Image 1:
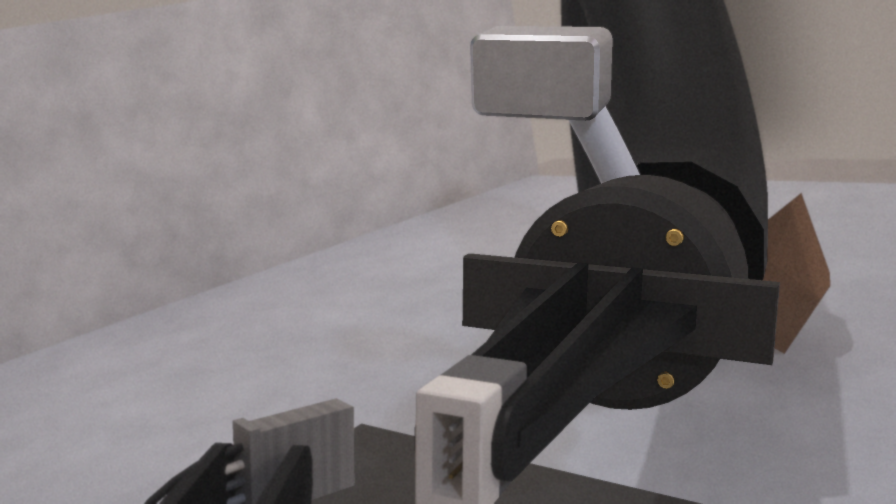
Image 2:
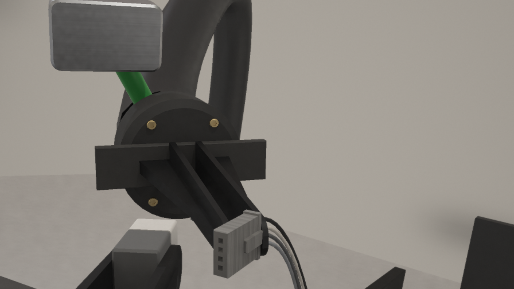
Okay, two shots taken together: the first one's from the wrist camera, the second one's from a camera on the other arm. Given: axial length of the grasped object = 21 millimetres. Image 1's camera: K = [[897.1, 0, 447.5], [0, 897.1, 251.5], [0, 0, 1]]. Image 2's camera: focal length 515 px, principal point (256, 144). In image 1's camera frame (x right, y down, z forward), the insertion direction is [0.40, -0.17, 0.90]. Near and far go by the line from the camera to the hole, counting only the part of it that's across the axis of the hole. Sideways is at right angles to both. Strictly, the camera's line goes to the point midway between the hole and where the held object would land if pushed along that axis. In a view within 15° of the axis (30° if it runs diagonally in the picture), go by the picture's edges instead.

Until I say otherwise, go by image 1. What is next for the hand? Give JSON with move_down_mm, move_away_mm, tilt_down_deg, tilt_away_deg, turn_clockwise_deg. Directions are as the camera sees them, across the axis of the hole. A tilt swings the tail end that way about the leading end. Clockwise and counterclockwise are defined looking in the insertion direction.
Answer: {"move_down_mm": 13.2, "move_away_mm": -14.2, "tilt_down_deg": 17, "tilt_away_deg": -20, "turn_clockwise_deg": 0}

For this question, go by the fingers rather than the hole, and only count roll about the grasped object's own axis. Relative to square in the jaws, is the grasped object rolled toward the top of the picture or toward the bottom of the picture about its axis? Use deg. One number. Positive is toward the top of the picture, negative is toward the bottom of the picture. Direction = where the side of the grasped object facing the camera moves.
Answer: 0
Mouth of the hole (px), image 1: (447, 456)
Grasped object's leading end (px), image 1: (346, 441)
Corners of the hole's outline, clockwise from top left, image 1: (432, 411), (463, 417), (462, 500), (431, 494)
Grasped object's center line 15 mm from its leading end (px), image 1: (273, 463)
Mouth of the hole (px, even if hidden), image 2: (157, 253)
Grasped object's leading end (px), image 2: (220, 254)
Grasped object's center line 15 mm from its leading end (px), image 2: (244, 239)
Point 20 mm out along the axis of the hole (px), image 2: (171, 229)
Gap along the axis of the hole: 1.3 mm
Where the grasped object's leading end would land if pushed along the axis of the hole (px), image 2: (219, 256)
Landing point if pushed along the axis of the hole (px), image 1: (350, 438)

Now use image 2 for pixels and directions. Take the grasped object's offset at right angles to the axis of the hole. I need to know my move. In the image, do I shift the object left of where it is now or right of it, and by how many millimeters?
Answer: Left of it, 18.0 mm

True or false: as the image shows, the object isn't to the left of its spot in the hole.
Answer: True
